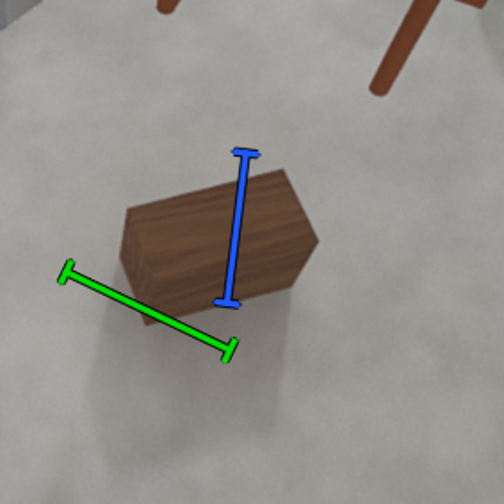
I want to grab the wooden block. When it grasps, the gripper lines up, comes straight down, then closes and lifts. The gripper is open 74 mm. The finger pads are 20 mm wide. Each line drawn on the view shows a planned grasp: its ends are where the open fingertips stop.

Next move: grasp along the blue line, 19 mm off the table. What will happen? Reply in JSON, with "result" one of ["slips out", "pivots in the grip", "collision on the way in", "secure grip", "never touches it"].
{"result": "secure grip"}
